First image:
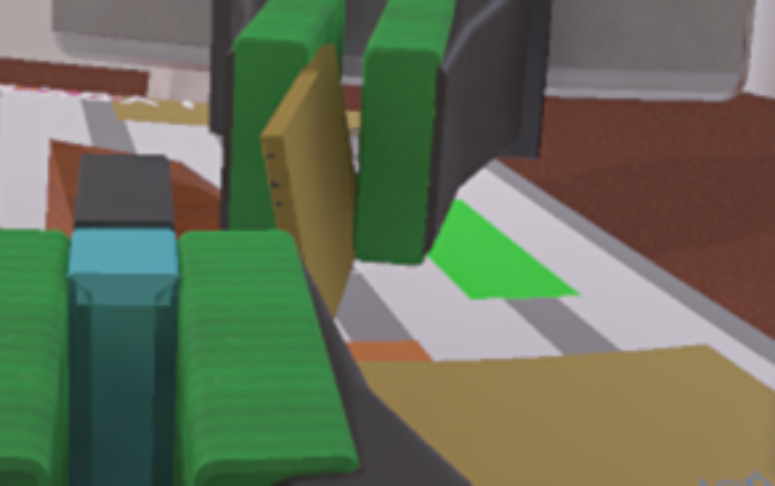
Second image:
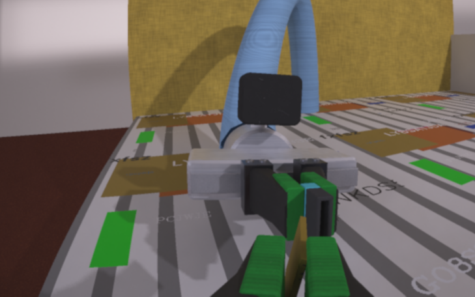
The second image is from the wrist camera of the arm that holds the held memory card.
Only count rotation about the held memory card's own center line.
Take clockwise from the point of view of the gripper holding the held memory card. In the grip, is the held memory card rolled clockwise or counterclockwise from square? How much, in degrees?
clockwise, 12.2°
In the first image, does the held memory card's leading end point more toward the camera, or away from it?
toward
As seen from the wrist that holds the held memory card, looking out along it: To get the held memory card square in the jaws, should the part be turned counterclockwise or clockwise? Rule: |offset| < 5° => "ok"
counterclockwise
